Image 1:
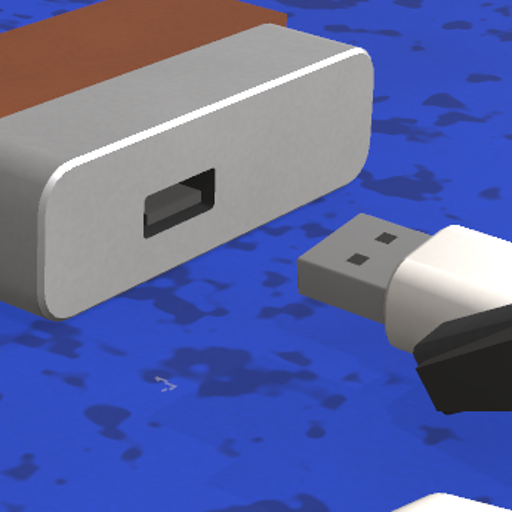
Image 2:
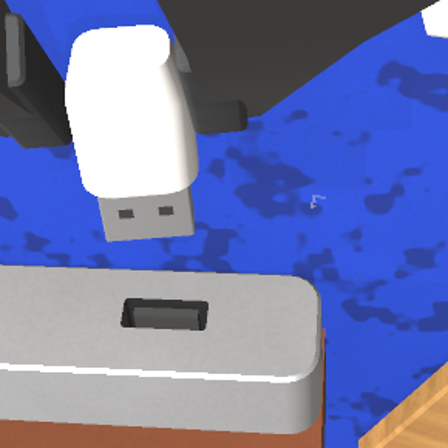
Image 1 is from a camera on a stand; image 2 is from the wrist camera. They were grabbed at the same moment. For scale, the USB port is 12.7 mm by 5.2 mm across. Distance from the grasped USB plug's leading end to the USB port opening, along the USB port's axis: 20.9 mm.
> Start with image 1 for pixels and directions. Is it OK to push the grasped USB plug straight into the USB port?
Not yet. Twist the grasped USB plug 8 degrees clockwise, as seen from its back end. Then guide it straight in.
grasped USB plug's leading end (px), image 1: (328, 252)
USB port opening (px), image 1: (180, 202)
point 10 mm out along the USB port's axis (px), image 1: (249, 226)
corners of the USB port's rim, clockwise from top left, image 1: (144, 197), (215, 166), (214, 207), (143, 240)
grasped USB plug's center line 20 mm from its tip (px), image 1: (486, 306)
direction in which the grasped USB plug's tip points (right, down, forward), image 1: [-0.82, -0.24, 0.53]
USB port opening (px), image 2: (164, 314)
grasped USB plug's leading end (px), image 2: (150, 226)
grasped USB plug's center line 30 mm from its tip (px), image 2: (123, 68)
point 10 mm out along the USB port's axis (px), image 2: (157, 273)
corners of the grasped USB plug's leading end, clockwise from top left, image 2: (107, 217), (194, 210), (195, 236), (106, 243)
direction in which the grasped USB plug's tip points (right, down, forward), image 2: [0.09, 0.73, 0.68]
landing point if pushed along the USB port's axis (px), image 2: (165, 315)
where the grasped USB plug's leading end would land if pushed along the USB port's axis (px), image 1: (179, 201)
